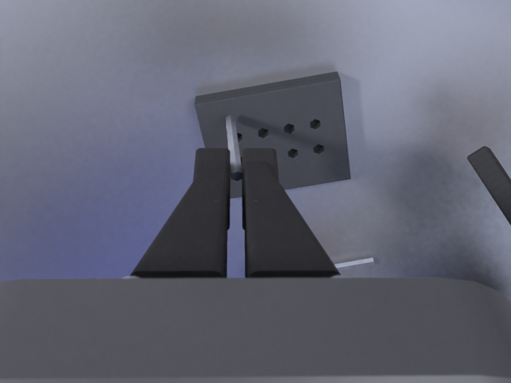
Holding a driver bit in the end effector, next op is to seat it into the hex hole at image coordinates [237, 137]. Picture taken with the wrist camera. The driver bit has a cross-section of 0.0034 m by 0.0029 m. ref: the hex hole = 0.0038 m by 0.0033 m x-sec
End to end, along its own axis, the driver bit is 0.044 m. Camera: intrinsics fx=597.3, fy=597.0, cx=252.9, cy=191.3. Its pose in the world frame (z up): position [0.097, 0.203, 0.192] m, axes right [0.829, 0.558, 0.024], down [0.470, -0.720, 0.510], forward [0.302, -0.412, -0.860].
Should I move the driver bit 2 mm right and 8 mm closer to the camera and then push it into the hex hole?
No. That move goes the wrong way. Swing the driver bit's back end 3 degrees left and 4 degrees farther from the camera, pivoting on its tip. Twist it 11 degrees counterclockwise, as seen from its back end. Shift the driver bit 2 mm right and 8 mm farther from the camera. Then push it straight in.

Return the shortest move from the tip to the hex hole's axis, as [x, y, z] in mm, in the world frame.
[6.6, -5.8, 0.0]

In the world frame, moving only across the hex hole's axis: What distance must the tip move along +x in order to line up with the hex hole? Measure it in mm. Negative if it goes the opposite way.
7

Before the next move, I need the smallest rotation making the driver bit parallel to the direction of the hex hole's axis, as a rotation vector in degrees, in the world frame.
[5, 0, 0]

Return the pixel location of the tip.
(230, 119)

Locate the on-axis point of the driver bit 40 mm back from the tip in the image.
(236, 170)

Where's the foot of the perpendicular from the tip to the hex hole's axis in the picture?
(237, 142)

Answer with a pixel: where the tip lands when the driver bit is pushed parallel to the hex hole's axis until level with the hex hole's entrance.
(230, 114)
